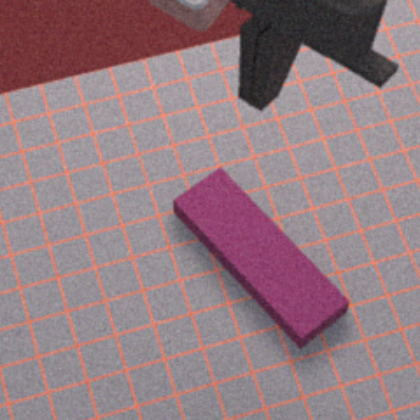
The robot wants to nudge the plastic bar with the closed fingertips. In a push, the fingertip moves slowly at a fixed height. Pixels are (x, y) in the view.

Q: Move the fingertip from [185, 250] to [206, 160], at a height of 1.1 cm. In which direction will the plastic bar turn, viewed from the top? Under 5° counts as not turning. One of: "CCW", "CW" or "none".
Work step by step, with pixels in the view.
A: In the view, it goes mostly up.
The center of mass is at [259, 255].
The push's line passes left of the center of mass.
Pushing up, left of the center of mass, turns it clockwise.
Answer: CW
